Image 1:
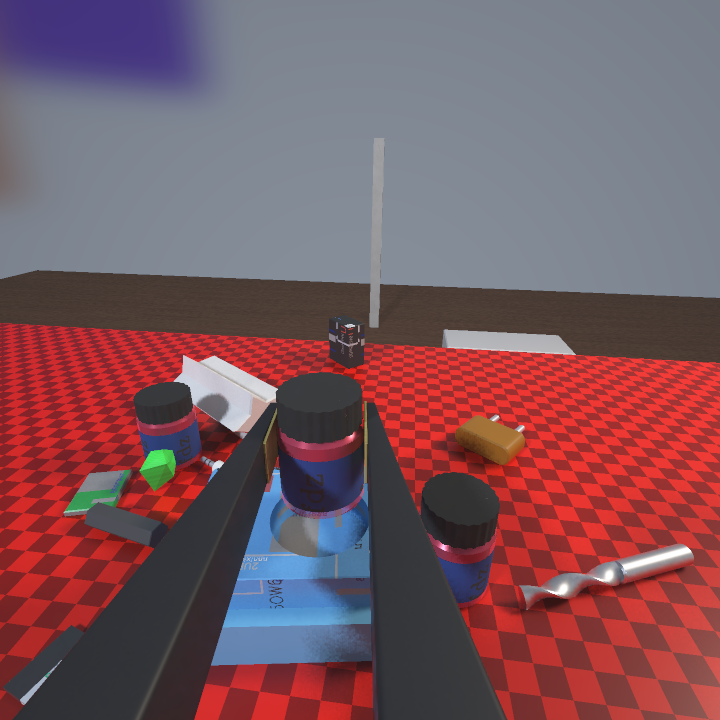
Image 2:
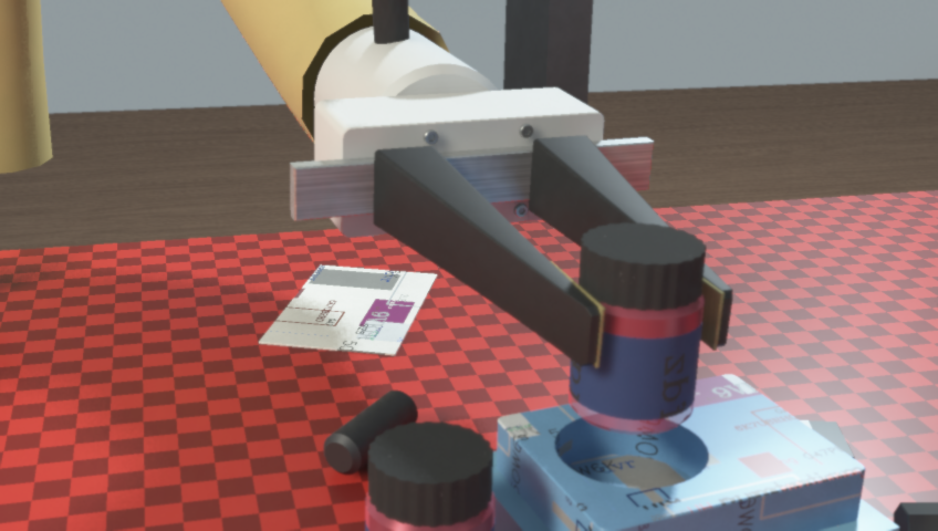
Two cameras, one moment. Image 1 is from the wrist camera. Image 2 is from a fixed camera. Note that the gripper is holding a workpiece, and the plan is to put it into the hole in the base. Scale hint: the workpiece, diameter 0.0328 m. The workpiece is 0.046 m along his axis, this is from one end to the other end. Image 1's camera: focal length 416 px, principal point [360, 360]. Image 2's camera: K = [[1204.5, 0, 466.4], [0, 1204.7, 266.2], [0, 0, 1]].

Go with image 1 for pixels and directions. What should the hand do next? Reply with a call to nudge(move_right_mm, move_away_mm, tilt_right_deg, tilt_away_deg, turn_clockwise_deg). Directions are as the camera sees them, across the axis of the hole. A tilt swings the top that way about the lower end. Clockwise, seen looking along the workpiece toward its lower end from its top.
nudge(-1.5, -0.1, 0, 0, 0)
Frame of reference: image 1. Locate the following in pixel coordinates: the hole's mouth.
[320, 516]
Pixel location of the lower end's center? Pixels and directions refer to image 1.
[323, 492]
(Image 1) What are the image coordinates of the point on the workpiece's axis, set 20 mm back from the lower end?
[321, 451]
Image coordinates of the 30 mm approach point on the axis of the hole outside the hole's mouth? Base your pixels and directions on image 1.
[318, 456]
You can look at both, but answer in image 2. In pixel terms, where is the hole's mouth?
[631, 447]
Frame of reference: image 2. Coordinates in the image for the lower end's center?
[630, 408]
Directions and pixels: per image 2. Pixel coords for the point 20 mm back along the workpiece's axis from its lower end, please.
[635, 339]
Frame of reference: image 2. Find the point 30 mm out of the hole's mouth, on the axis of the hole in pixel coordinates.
[639, 346]
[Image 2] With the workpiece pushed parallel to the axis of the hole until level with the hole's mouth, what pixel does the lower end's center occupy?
[626, 449]
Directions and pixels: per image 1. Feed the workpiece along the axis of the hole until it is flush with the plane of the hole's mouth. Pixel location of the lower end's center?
[323, 515]
